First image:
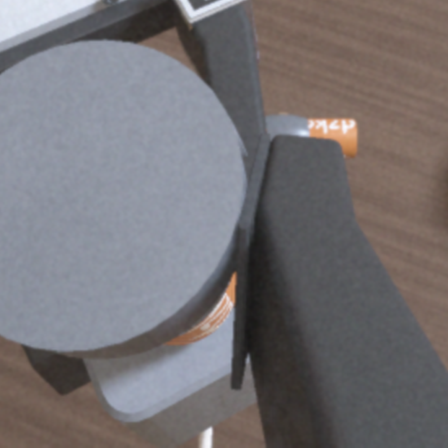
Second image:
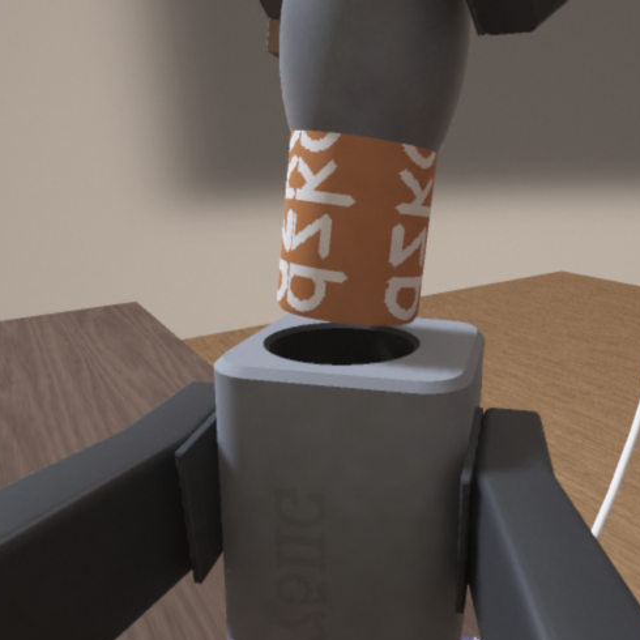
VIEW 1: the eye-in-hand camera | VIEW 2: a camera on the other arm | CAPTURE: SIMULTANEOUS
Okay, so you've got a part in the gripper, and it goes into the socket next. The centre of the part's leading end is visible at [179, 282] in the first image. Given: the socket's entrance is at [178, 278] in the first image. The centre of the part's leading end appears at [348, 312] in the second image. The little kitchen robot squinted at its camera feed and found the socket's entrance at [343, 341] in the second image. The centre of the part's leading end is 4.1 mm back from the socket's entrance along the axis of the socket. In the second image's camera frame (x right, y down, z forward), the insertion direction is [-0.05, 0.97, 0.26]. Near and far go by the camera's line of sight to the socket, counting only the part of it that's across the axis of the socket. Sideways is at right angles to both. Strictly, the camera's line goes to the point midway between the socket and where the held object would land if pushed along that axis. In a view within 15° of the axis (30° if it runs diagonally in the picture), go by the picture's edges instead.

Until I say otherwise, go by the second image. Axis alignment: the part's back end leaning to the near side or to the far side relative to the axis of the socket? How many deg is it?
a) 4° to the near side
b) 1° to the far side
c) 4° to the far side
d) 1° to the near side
c
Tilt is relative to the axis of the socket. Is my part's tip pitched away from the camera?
No.
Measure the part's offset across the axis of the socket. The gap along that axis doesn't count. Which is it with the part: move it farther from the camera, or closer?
Move it closer to the camera, 2.1 mm.
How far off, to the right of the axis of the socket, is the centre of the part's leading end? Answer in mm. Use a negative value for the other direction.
0.7
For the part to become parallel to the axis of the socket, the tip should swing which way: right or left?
right
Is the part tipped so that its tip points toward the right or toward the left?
Its tip points toward the left.
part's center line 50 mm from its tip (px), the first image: [125, 225]
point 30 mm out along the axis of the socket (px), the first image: [156, 225]
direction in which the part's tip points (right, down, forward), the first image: [0.02, 0.42, 0.91]
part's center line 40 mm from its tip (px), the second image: [376, 44]
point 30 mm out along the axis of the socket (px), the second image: [344, 140]
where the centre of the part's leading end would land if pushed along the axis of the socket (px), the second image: [348, 337]
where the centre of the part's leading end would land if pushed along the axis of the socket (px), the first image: [182, 288]
